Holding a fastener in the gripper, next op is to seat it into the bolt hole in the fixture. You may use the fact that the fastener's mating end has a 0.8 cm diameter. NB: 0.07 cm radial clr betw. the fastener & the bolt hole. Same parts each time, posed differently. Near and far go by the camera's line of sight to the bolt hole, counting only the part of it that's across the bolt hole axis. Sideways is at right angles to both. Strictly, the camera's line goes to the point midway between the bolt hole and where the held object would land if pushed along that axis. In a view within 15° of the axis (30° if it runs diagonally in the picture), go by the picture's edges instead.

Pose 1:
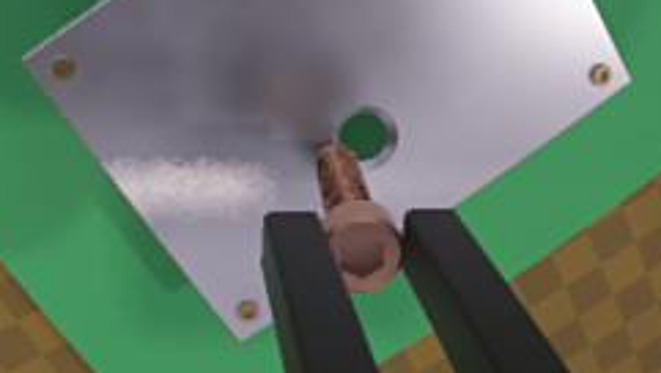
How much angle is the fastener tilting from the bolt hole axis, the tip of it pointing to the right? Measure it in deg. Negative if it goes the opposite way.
+5

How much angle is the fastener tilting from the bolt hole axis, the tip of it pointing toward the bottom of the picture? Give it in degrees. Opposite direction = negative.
0
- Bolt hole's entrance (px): (365, 139)
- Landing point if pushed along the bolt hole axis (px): (335, 162)
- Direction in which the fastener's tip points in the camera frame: [0.09, -0.24, 0.97]

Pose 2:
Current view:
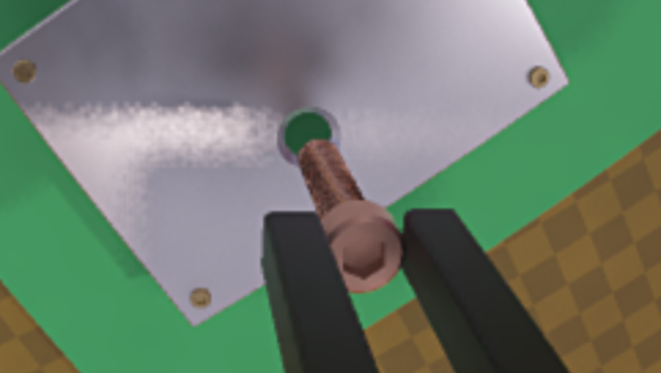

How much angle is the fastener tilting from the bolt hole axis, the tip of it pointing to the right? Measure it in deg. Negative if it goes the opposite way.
0

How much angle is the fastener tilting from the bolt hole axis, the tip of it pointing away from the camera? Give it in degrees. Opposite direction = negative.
0
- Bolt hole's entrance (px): (309, 137)
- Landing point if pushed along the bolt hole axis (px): (309, 137)
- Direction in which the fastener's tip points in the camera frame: [0.00, -0.27, 0.96]

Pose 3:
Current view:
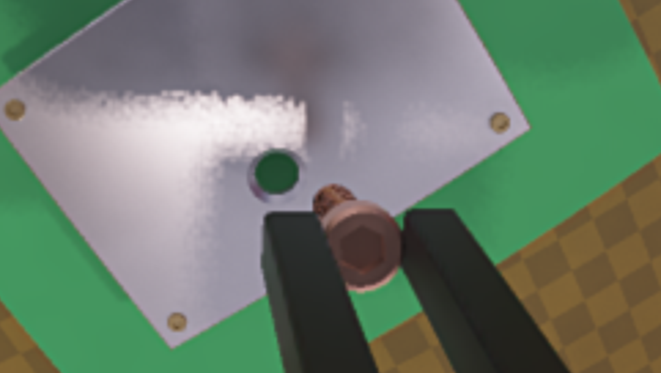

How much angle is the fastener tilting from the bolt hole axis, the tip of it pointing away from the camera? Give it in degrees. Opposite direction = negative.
+12
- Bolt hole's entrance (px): (277, 176)
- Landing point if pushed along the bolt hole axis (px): (320, 164)
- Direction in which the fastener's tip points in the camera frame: [0.08, -0.03, 1.00]

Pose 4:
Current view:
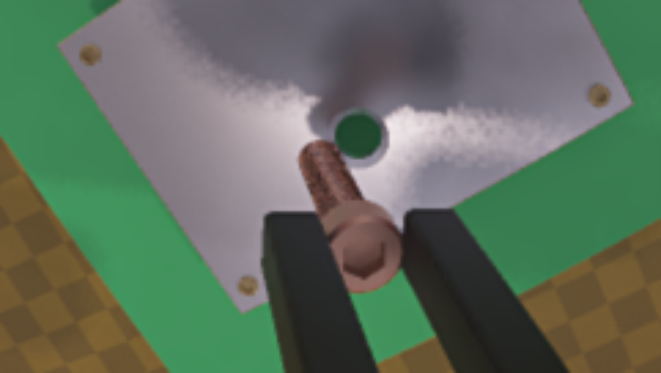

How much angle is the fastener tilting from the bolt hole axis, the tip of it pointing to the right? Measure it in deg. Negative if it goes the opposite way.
-15

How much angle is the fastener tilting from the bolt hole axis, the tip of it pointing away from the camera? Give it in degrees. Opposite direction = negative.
+2
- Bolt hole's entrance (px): (357, 139)
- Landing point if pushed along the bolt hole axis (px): (325, 134)
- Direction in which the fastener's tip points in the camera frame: [0.00, -0.27, 0.96]
